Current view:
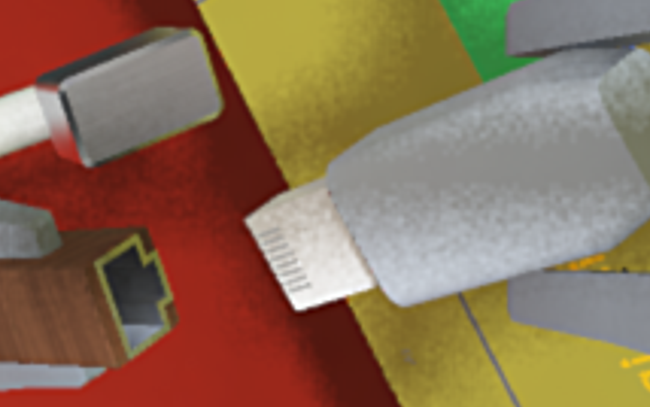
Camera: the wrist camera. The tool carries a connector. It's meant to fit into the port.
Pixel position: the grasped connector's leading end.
(285, 252)
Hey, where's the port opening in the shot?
(133, 296)
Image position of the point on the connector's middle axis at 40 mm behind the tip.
(611, 138)
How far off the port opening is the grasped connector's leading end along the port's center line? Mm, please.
26.6 mm
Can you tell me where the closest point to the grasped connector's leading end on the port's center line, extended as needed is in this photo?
(306, 295)
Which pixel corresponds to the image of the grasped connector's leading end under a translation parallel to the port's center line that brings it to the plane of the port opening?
(113, 258)
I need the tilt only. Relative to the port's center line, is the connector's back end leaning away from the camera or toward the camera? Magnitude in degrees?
toward, 6 degrees
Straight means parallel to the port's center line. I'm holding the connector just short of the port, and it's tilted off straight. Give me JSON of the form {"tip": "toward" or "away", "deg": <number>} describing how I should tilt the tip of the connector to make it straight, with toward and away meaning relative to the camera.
{"tip": "toward", "deg": 6}
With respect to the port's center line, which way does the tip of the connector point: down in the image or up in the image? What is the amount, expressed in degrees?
down, 13 degrees
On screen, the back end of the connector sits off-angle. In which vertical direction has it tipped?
Up
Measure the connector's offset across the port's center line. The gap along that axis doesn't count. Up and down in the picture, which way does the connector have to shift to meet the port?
Down
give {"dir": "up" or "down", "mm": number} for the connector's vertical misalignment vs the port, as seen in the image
{"dir": "up", "mm": 4.9}
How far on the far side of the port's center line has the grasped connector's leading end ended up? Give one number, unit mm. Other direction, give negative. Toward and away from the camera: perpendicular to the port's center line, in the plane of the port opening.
-3.4
